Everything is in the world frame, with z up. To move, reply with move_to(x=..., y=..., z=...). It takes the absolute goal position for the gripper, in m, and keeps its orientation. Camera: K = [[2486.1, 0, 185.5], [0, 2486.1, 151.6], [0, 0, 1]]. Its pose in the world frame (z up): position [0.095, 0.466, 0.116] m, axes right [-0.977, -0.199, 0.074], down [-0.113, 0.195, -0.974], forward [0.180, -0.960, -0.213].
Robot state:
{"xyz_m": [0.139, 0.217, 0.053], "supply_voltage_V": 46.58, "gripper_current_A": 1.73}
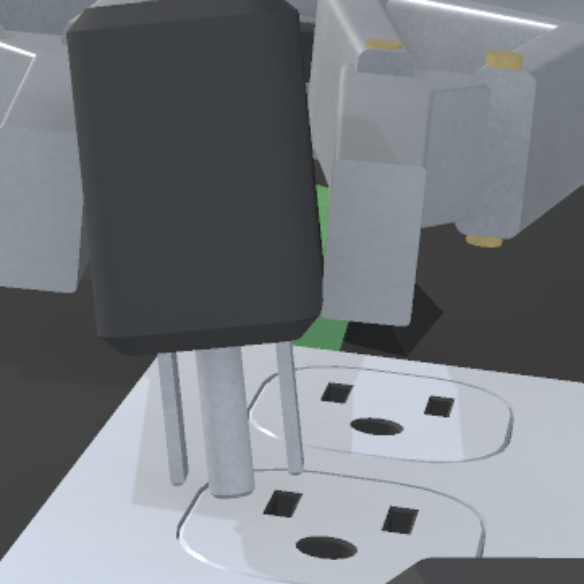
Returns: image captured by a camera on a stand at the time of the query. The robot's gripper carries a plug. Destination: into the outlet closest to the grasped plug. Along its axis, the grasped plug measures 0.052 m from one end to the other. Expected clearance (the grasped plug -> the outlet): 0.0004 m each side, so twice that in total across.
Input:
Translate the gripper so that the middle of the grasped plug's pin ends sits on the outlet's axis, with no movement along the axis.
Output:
move_to(x=0.128, y=0.219, z=0.053)
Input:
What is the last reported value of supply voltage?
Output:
46.58 V
